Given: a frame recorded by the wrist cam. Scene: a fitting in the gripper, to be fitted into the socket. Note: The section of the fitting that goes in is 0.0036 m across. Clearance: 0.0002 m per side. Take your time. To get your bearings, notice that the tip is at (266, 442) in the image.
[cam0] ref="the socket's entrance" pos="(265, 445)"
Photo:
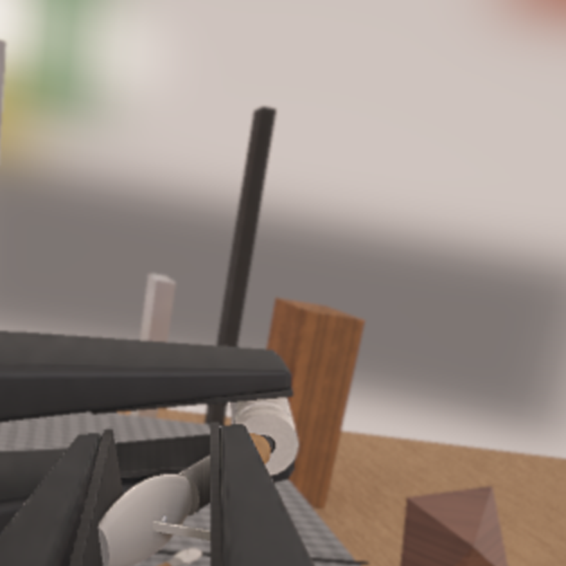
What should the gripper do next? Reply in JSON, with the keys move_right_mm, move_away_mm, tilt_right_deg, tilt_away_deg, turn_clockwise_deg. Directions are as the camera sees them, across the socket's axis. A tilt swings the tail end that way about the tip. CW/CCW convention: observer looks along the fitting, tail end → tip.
{"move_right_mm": -0.3, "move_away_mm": 3.6, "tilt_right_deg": 28, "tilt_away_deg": 8, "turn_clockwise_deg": 0}
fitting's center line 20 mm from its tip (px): (211, 477)
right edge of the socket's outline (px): (275, 443)
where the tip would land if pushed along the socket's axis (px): (263, 427)
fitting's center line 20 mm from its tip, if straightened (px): (274, 488)
